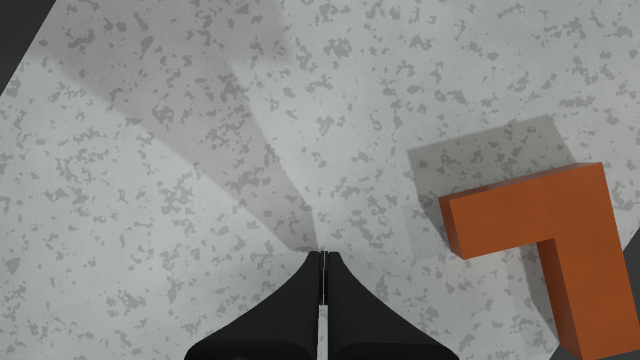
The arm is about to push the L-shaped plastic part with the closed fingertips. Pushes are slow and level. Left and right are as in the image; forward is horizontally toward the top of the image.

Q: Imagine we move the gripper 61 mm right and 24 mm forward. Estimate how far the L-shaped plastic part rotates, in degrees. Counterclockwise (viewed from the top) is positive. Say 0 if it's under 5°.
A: -14

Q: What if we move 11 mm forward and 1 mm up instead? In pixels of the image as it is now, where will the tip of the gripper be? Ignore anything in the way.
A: (324, 239)

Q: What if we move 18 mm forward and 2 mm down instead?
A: (324, 220)

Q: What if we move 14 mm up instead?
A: (323, 278)
